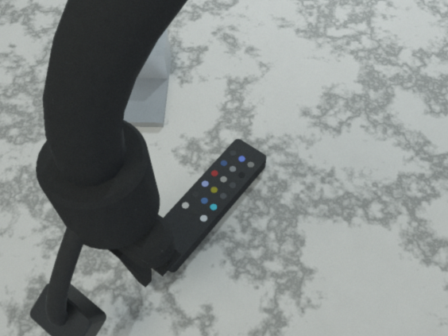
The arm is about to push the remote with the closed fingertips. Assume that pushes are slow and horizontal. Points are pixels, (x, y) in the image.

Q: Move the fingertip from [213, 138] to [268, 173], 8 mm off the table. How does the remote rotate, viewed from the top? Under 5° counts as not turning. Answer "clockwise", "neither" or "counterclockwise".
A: clockwise
